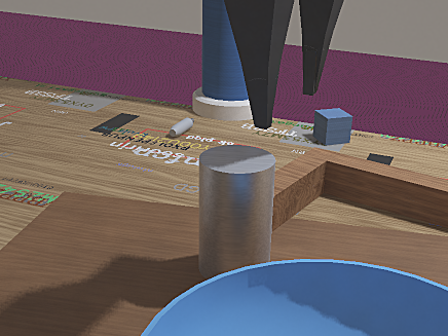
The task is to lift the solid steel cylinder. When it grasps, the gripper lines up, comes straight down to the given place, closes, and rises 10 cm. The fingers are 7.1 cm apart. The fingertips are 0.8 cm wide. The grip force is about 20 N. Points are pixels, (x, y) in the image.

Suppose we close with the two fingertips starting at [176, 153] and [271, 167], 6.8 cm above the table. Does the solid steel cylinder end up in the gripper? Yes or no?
No
